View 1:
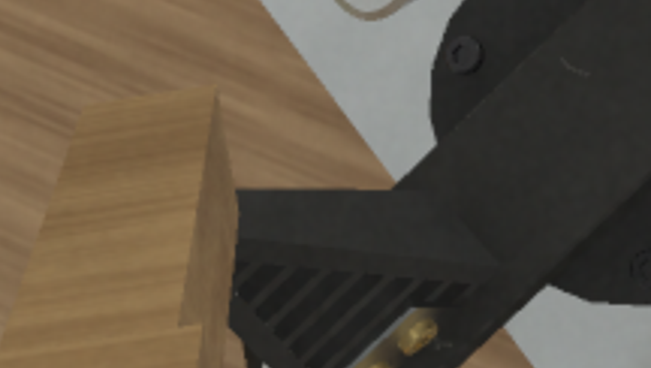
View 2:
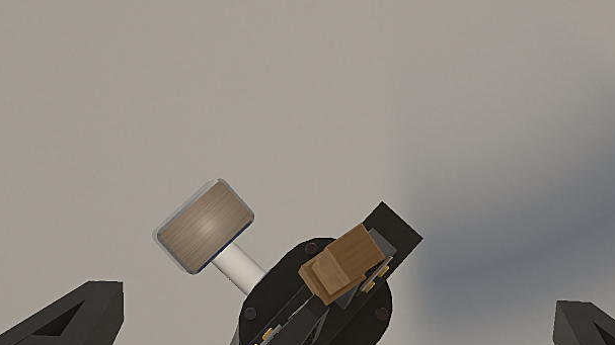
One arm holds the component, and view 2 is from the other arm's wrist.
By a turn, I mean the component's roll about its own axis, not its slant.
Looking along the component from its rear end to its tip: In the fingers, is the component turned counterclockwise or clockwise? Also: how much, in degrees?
Counterclockwise, 13 degrees
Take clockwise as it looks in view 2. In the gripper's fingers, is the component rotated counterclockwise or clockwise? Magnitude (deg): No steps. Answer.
Clockwise, 13 degrees
